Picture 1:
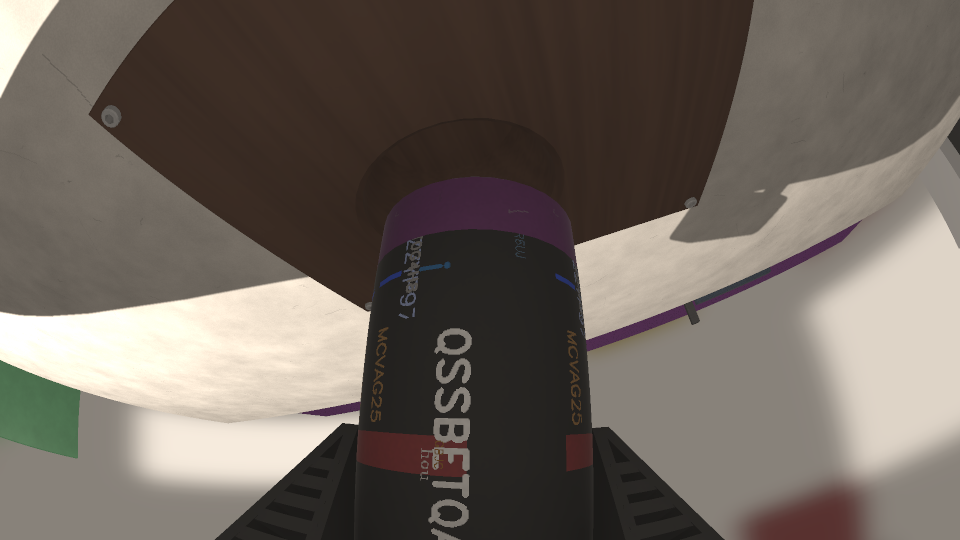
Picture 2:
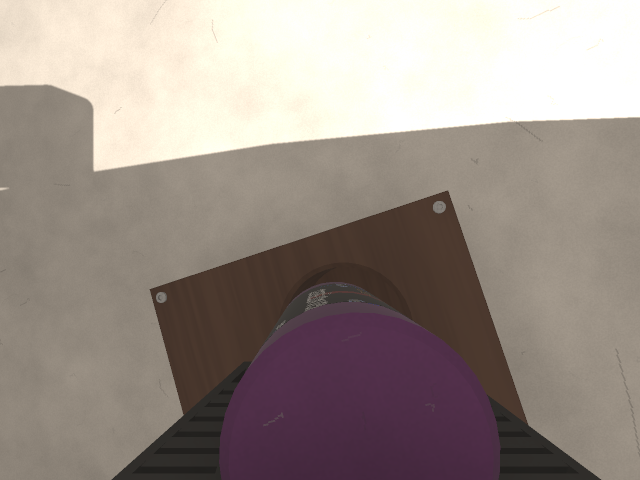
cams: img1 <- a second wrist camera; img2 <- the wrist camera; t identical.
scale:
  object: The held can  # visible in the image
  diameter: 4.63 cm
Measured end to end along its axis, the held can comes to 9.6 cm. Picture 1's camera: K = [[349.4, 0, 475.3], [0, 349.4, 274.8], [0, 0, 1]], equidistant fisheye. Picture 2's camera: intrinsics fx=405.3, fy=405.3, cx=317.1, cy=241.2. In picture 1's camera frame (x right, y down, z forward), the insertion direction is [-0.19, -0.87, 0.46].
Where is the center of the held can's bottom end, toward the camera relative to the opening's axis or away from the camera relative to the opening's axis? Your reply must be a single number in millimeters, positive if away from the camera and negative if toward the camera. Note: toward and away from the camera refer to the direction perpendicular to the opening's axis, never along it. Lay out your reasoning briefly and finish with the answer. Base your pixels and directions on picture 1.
Picture 1: leading end at [478, 234], opening at [463, 205]
Picture 2: leading end at [335, 340], opening at [343, 330]
Let g be the gap along the axis, d the offset away from picture 1's camera, and s the offset to the right in picture 1
s ≈ 2.0 mm
In picture 1 it looks 8.0 mm out along the axis: 0.77 g + 0.63 d - 0.01 s = 8.0
In picture 2 it looks 5.0 mm out along the axis: 0.24 g - 0.7 d + 0.67 s = 5.0
Solving: g = 11.5 mm, d = -1.3 mm
Answer: -1.3

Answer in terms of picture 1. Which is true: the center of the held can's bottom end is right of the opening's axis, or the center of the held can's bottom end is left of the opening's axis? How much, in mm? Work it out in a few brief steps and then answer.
Leading end at [478, 234], opening at [463, 205]
Gap along the axis ≈ 11.5 mm
Pushed straight in, it lands at [469, 200]
Its miss has a component of 7.5 px right
Scale that way ≈ 3.7 px/mm
Offset = 7.5 / 3.7 = 2.0 mm
Answer: right, 2.0 mm

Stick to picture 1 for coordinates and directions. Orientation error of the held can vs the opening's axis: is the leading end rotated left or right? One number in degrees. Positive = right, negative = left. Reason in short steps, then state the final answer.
Leading end at [478, 234]
50 mm back along its center line: [475, 446]
If it were straight, that would be at [526, 440]
The difference has a component of 51.6 px left
At about 5.0 px/mm, that's 51.6 / 5.0 = 10.3 mm
Its rear end leans asin(10.3 / 50) = 12° that way, so its leading end points right
Answer: 12

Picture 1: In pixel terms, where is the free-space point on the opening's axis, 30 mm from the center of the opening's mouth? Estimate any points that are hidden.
[485, 305]

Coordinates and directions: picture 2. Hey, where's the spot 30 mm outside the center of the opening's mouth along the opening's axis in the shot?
[331, 347]

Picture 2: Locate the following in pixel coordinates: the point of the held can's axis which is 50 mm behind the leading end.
[343, 376]

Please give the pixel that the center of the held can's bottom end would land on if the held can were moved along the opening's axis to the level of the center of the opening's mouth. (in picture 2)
[339, 334]
